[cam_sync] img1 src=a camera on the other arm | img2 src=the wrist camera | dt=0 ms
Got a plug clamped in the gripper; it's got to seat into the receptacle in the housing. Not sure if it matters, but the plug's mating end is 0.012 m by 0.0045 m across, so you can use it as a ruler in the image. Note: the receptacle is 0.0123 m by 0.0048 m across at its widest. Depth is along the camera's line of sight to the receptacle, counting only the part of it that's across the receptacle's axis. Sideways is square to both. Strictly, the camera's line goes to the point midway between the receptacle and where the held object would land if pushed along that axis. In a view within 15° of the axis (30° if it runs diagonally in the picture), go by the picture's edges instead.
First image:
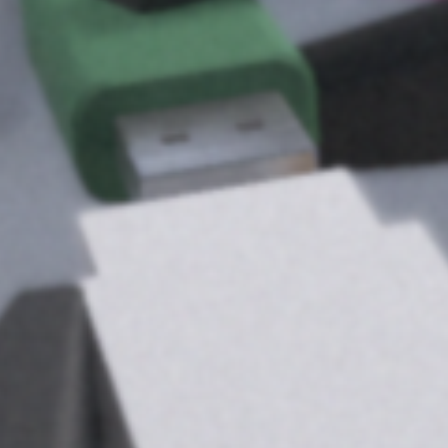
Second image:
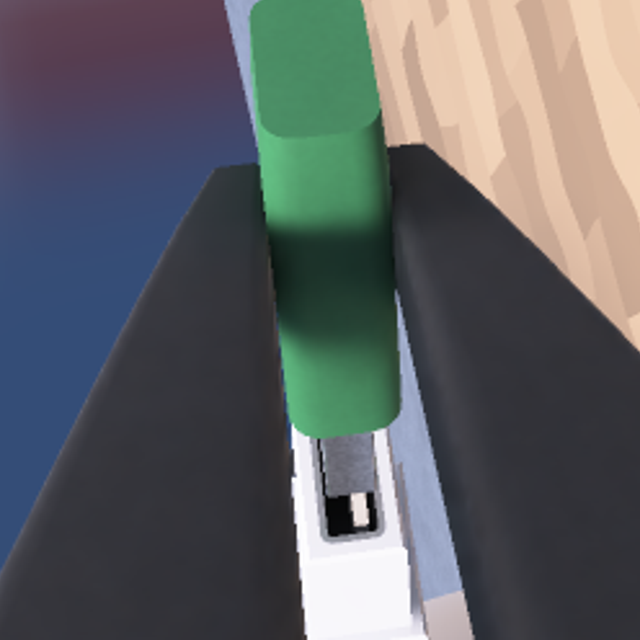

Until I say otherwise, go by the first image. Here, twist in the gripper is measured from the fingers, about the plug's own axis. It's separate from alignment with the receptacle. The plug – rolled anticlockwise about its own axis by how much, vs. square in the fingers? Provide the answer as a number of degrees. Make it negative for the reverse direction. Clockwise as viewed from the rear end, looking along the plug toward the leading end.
0

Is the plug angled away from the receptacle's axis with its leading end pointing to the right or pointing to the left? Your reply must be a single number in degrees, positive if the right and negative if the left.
+1
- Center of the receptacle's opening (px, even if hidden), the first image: [218, 258]
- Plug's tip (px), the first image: [233, 193]
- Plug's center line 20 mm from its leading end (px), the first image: [177, 94]
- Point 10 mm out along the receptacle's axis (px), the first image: [191, 199]
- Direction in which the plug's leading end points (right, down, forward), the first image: [0.27, 0.26, -0.93]
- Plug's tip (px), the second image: [345, 438]
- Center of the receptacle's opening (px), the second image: [346, 477]
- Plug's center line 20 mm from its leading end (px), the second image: [333, 293]
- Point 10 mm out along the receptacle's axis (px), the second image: [341, 413]
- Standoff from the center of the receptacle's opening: 10.2 mm
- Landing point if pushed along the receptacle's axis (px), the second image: [350, 503]
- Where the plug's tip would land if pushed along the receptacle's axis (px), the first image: [263, 252]
